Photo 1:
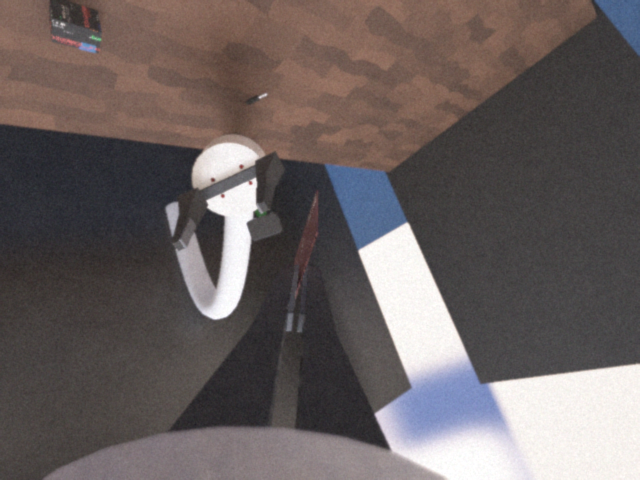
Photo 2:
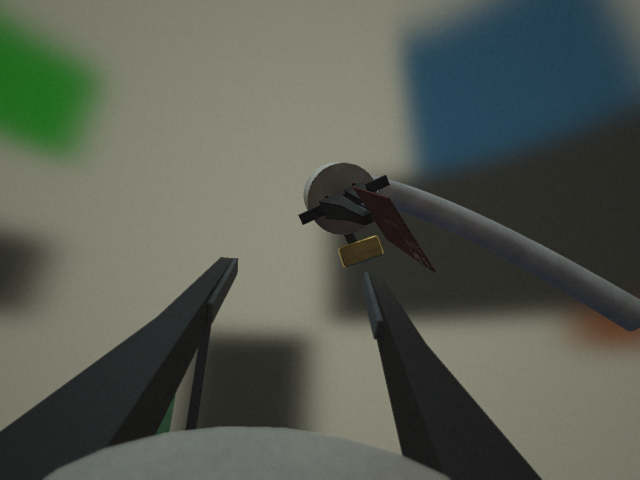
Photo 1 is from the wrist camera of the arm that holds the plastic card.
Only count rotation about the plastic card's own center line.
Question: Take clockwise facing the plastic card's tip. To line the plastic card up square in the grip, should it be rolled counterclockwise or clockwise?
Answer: clockwise
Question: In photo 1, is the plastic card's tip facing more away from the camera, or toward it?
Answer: away
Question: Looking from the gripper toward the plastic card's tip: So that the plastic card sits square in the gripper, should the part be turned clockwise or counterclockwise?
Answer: counterclockwise
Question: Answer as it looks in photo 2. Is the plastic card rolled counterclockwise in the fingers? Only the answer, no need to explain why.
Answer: yes
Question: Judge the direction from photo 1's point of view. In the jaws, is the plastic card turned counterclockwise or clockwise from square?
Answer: clockwise
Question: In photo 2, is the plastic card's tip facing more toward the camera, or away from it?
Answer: toward
